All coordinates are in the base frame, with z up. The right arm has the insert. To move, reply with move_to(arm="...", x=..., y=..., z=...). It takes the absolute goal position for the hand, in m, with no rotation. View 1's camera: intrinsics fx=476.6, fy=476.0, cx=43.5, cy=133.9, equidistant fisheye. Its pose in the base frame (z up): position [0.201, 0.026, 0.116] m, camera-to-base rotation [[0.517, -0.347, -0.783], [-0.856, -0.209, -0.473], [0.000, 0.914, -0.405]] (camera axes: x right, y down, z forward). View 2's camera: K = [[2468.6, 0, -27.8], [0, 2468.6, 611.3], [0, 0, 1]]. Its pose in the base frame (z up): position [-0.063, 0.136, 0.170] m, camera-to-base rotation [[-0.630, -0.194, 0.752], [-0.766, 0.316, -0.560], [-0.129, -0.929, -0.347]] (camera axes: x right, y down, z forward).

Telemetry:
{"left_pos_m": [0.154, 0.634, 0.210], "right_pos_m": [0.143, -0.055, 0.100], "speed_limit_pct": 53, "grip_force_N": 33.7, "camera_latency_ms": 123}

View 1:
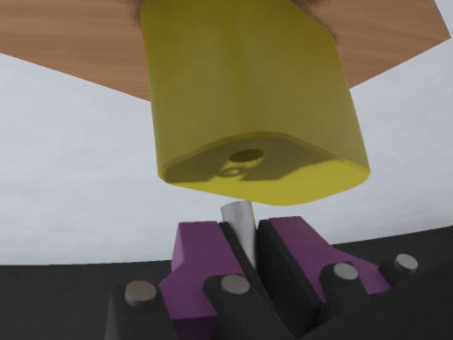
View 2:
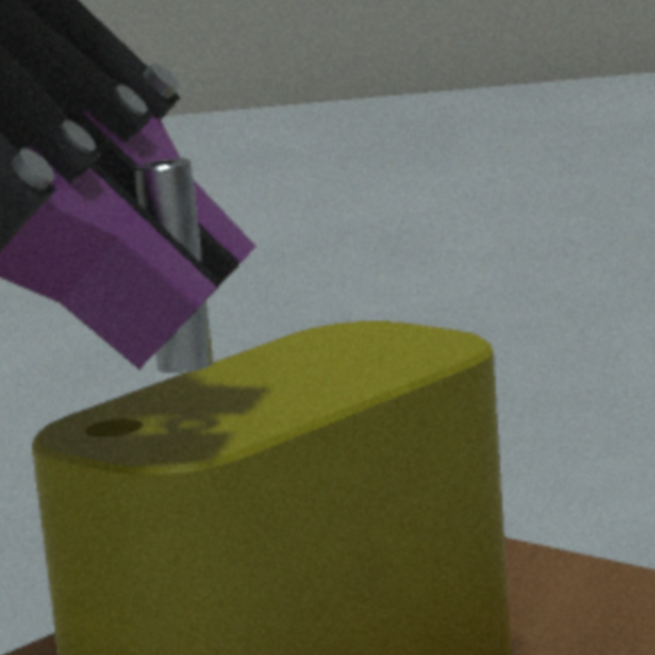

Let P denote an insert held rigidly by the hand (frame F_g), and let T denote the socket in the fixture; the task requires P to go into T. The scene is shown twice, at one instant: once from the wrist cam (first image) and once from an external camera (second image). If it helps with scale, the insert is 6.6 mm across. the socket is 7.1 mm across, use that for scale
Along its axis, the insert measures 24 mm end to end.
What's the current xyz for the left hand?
[0.154, 0.634, 0.210]
